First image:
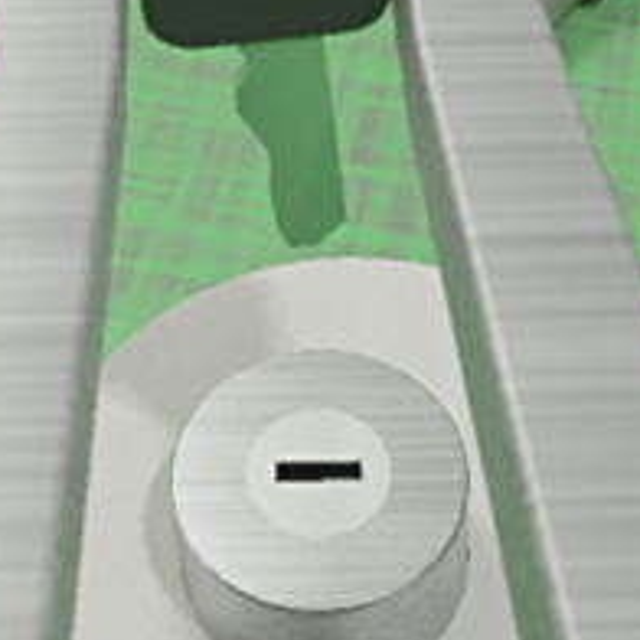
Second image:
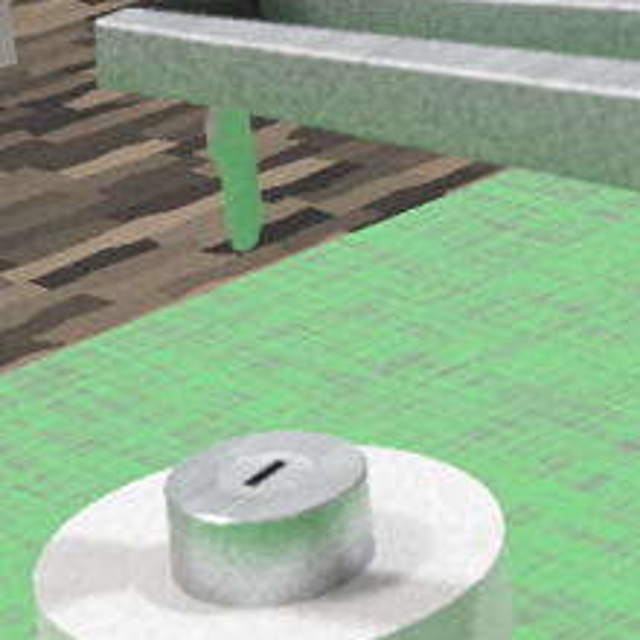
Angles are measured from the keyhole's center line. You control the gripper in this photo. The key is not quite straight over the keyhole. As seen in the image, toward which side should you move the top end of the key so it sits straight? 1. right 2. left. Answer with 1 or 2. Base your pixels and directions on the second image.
1
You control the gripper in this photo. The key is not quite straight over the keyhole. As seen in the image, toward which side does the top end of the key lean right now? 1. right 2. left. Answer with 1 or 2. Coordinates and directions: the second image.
2
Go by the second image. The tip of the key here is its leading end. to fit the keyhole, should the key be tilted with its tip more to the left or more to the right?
left
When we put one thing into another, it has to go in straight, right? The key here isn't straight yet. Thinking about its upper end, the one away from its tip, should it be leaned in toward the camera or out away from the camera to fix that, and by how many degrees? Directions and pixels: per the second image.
Out away from the camera, 2 degrees.
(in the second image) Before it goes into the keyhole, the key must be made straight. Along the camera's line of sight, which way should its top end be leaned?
Away from the camera
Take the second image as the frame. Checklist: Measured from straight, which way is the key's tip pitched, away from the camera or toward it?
The tip is pitched 2° away from the camera.
